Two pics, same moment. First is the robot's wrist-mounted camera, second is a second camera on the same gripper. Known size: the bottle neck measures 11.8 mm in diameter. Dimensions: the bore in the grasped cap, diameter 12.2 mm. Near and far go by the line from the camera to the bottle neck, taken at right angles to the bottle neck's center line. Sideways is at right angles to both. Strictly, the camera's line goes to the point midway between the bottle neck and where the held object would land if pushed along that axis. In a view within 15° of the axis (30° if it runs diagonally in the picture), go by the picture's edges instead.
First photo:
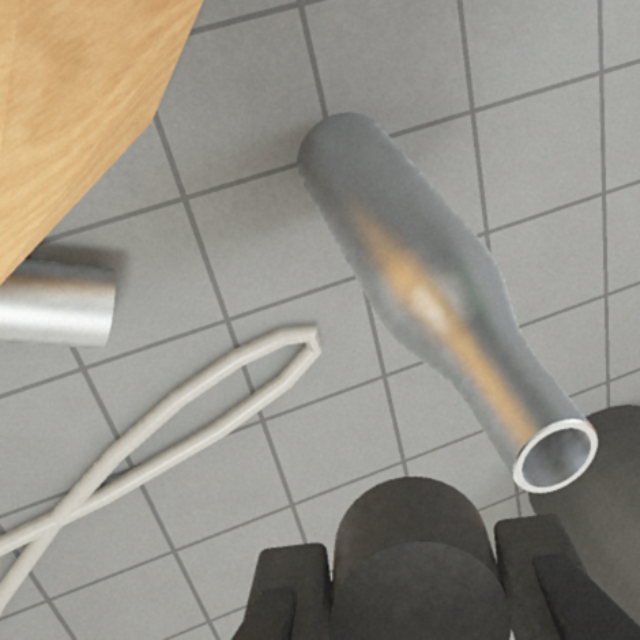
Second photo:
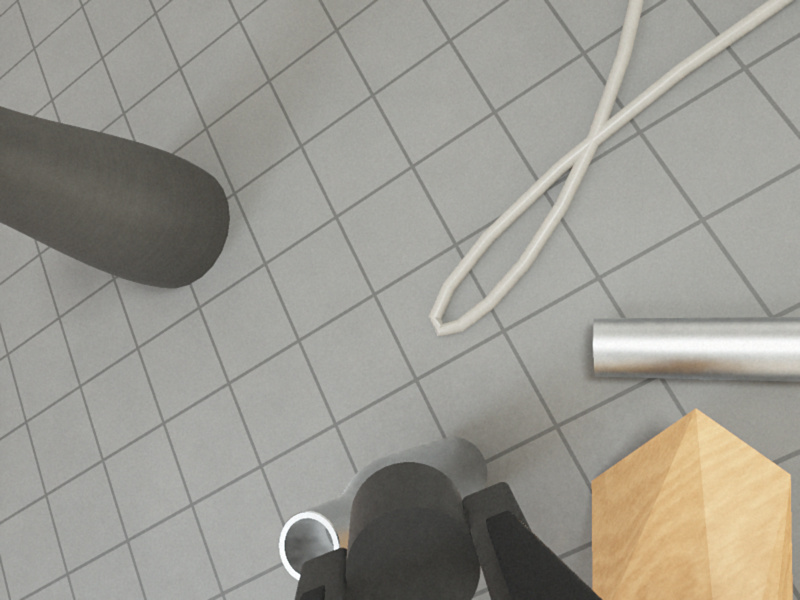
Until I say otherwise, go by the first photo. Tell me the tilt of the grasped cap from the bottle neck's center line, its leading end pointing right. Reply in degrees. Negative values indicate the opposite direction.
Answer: +6

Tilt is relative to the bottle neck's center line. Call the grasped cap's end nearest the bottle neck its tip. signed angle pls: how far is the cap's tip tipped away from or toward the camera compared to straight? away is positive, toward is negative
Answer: +27°

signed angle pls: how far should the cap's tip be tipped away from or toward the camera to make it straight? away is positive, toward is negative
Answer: -27°
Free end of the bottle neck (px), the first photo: [556, 458]
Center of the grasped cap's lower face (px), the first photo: [411, 548]
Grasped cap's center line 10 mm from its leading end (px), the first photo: [417, 601]
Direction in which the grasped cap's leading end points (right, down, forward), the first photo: [-0.04, -0.13, 0.99]
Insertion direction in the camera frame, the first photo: [-0.33, -0.47, 0.82]
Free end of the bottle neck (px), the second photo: [308, 547]
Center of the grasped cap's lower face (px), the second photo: [407, 515]
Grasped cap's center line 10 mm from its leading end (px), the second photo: [411, 552]
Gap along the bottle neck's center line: 6 mm
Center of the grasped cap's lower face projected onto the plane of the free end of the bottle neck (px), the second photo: [419, 508]
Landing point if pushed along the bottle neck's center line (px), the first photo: [395, 510]
